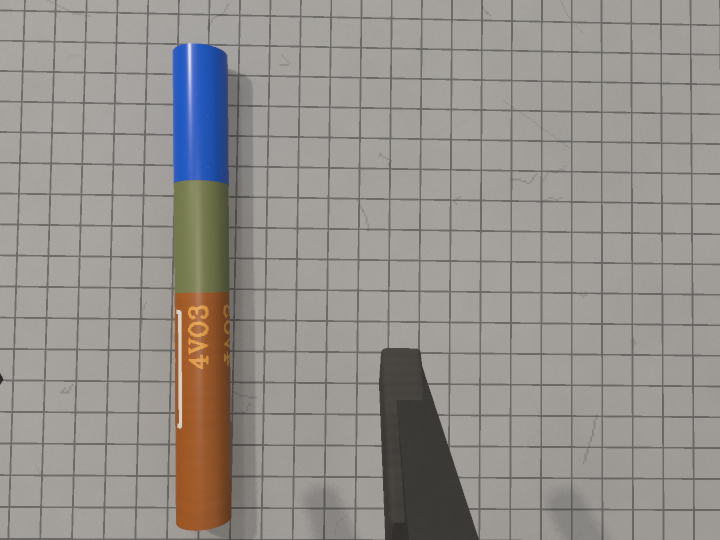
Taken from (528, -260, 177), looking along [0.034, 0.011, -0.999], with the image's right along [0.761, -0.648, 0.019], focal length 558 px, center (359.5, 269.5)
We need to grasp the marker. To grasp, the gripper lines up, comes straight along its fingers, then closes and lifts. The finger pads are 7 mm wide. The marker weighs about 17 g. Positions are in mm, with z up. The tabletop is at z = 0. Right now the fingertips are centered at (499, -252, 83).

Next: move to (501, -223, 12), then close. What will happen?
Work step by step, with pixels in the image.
Open fingertips: (92, 248) and (309, 252)
Their height above the table: 12 mm
Way in: clear.
The fingers overlap it by 8 mm from their tips.
Width at the pads: 15 mm
Once gripped, the pads press on it about 15° from head-on.
Weight: about 17 g
Center of mass: (202, 282)
The pads can hold that.
Answer: It's held firmly, and lifts cleanly.
